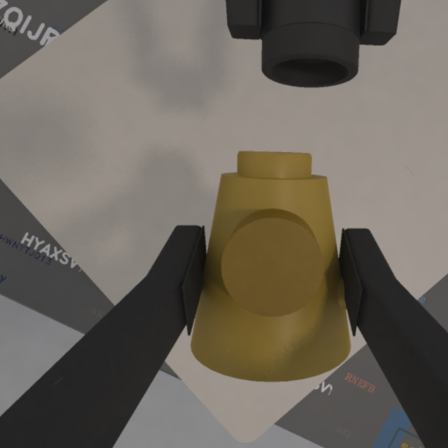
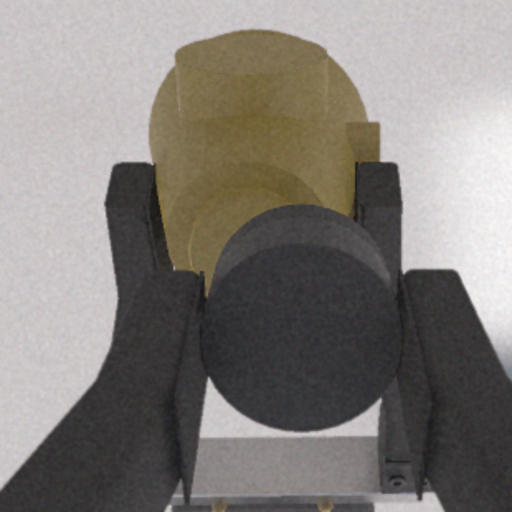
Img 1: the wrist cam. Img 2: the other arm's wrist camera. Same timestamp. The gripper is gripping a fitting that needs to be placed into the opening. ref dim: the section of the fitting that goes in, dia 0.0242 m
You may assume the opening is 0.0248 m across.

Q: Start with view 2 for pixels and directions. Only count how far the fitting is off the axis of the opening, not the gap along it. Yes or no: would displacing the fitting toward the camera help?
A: Yes
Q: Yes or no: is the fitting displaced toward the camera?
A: No
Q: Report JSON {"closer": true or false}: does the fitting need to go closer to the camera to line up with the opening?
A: {"closer": true}
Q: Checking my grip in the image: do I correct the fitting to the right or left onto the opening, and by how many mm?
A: Right, 10.4 mm
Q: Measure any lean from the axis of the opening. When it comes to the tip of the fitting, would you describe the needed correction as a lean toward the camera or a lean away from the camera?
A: Toward
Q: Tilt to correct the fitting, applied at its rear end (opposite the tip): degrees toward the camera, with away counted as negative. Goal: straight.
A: -9.4°
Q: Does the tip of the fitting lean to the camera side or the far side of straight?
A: It leans to the far side, by 9.4°.
